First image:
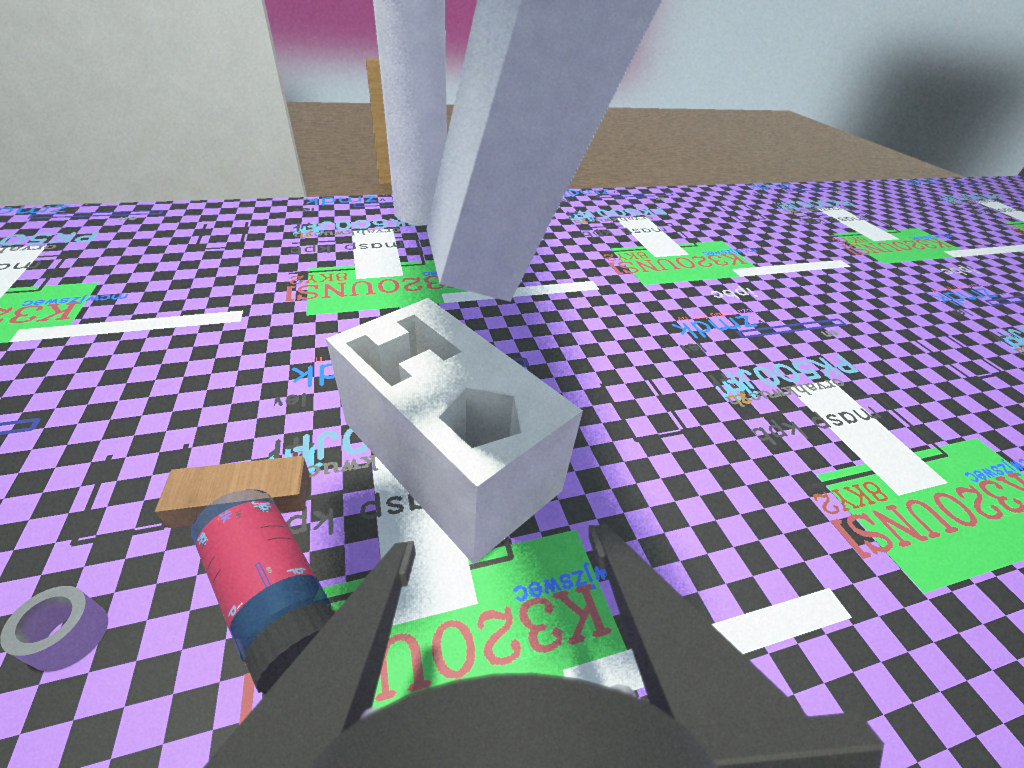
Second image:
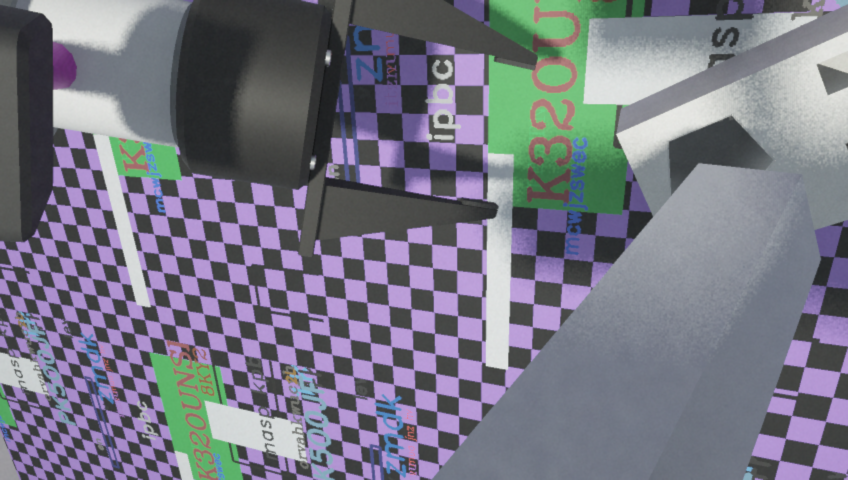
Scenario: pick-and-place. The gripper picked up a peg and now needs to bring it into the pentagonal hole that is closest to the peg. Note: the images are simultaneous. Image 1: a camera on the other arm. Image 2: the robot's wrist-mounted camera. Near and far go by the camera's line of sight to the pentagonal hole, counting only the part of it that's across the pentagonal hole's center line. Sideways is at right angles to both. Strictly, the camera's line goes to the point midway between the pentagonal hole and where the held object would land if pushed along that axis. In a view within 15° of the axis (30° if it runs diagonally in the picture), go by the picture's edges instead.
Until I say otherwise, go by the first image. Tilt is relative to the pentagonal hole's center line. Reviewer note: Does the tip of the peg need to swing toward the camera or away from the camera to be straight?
The tip needs to swing 17.0° toward the camera.
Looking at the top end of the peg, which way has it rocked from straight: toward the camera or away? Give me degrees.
Toward the camera, 17.0°
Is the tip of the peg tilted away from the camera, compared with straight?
Yes
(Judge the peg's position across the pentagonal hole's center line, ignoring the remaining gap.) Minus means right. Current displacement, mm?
4 mm
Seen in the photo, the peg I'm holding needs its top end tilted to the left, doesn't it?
Yes
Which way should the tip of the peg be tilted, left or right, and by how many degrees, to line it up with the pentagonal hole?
Right, 13.8 degrees
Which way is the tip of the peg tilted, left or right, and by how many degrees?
Left, 13.8 degrees
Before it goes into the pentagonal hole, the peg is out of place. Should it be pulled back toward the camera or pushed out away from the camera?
Pushed out
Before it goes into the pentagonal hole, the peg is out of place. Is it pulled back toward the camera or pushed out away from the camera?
Pulled back
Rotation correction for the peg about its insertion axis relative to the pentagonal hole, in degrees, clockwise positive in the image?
-24.8
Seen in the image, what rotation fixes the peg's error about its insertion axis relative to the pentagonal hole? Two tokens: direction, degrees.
anticlockwise 24.8
